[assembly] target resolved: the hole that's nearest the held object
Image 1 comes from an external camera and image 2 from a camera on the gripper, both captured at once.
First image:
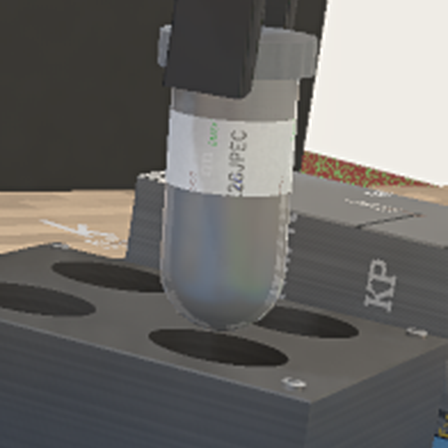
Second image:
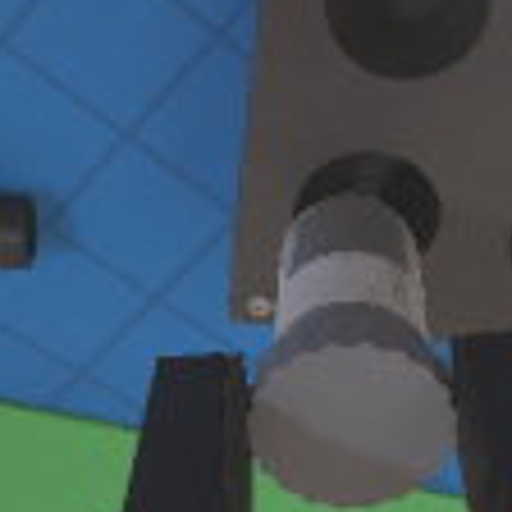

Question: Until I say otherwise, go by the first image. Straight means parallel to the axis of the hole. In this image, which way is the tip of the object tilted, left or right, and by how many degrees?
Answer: Right, 5 degrees

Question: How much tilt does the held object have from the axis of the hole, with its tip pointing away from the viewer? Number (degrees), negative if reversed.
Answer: +1

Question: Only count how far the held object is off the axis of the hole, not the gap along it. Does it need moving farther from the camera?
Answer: Yes.

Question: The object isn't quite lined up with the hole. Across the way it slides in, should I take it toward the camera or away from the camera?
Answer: away
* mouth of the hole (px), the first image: [218, 347]
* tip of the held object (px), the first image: [218, 328]
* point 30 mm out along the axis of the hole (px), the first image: [242, 193]
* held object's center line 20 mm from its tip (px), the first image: [225, 224]
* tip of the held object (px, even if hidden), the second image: [349, 231]
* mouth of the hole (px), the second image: [367, 217]
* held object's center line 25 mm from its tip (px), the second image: [350, 307]
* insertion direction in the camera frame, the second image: [-0.10, -0.64, 0.76]
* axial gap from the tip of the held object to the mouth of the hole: 4 mm
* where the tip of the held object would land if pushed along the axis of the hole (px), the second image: [347, 218]
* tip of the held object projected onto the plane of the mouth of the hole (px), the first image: [214, 350]
